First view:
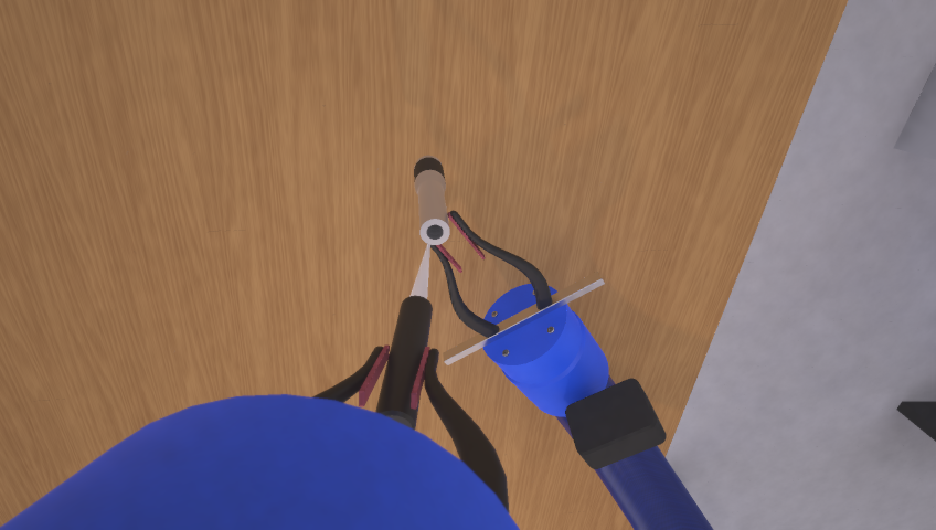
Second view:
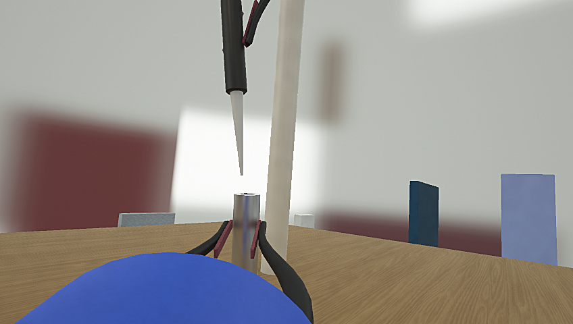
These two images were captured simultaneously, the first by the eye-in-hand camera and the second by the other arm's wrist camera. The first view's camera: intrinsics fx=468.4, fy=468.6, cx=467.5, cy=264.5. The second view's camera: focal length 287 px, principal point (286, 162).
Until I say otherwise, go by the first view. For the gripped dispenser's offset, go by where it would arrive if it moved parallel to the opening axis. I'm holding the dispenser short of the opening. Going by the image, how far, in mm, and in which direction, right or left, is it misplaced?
4 mm, left
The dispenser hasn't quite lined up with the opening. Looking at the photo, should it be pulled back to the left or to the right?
It should be pulled back to the right.
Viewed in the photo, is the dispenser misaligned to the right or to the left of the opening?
Left
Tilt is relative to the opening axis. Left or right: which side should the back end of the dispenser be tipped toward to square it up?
Right
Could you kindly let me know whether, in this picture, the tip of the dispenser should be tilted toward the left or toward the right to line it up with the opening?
The tip should be tilted toward the left.
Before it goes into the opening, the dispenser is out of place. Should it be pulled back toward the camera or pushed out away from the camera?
Pulled back
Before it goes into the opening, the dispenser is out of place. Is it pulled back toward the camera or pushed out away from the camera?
Pushed out
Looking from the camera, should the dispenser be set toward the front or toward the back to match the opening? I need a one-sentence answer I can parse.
It should be set toward the front.
